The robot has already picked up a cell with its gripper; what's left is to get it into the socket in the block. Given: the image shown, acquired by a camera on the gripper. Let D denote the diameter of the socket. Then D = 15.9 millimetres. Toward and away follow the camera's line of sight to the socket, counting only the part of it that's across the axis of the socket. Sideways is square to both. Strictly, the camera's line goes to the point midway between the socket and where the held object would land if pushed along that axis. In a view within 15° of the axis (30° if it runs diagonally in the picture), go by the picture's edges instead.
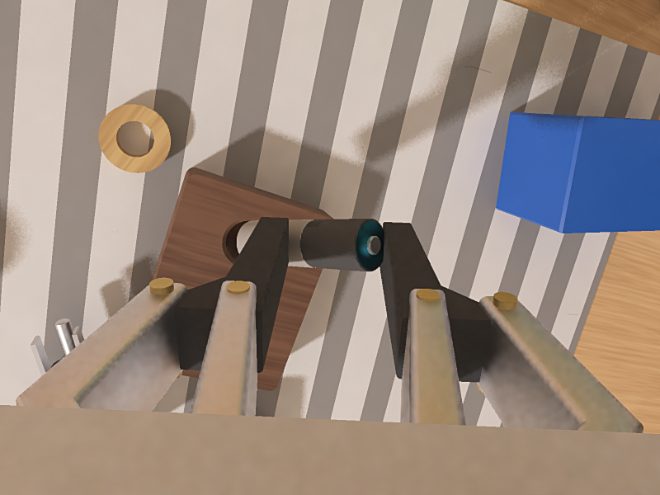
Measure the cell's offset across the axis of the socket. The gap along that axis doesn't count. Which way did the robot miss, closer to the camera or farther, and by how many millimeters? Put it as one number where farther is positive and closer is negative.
-4 mm
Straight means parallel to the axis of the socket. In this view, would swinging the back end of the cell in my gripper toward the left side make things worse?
No
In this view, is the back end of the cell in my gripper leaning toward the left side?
No
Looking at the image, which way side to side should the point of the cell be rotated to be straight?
Right
